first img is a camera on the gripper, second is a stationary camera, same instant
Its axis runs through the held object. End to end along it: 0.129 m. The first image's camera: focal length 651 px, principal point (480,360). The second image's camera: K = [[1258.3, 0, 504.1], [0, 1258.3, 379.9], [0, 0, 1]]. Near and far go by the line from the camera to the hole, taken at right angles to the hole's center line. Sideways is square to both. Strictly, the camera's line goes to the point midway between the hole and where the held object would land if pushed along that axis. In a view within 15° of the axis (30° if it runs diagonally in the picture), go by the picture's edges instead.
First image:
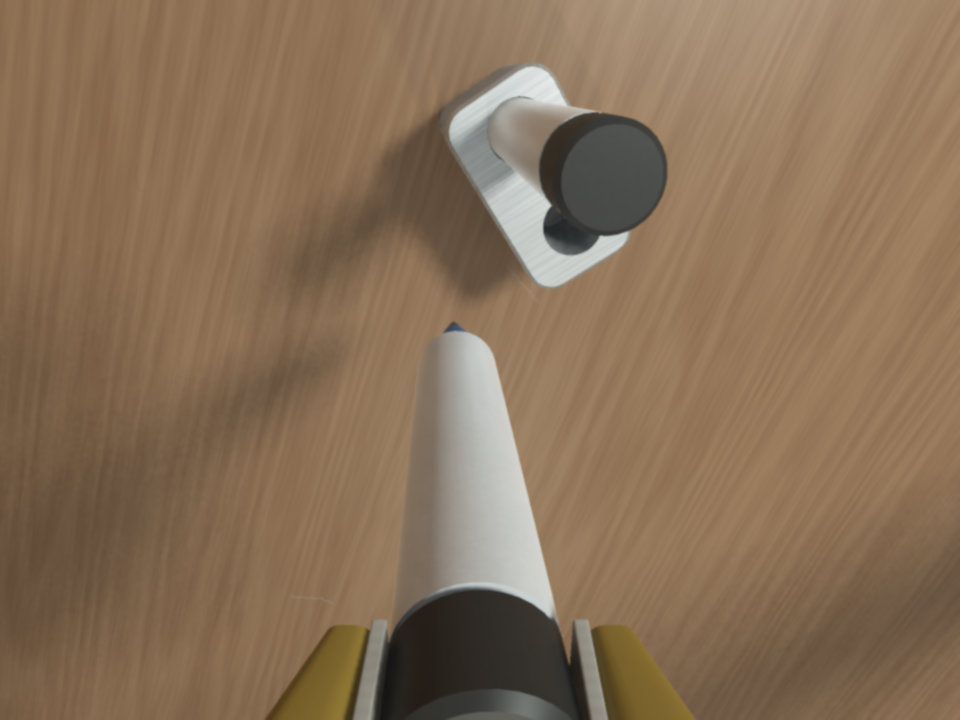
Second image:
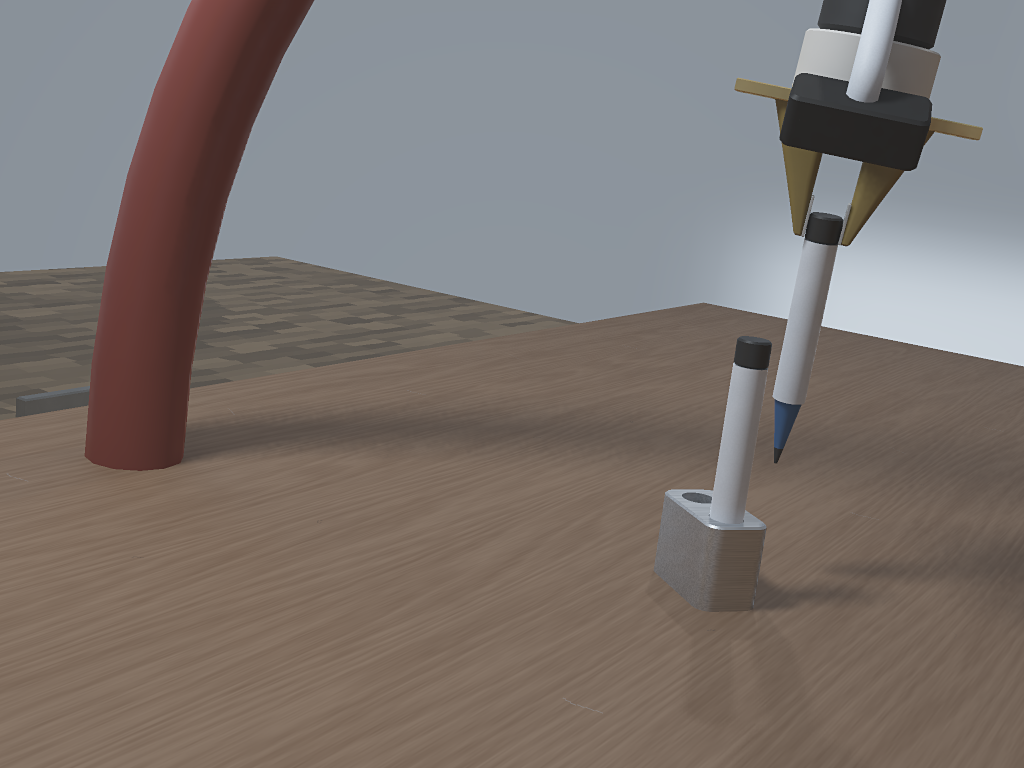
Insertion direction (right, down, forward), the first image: [-0.09, -0.40, 0.91]
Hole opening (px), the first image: (572,225)
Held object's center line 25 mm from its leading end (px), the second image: (785,417)
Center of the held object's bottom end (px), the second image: (775,463)
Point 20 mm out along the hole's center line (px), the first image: (590,242)
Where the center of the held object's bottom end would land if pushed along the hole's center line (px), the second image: (769,498)
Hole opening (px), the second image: (698,497)
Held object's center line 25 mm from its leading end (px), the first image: (455,354)
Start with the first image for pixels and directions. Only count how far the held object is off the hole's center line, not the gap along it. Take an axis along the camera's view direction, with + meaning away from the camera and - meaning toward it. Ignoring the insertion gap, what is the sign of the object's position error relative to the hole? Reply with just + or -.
+
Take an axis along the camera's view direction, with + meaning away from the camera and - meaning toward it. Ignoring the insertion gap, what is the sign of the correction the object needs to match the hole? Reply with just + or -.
-
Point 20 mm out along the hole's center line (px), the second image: (704,460)
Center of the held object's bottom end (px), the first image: (453,324)
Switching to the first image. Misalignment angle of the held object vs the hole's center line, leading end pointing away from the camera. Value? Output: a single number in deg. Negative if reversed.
5
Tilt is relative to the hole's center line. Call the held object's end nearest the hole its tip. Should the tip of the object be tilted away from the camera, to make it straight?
No
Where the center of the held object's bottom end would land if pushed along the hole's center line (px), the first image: (450,301)
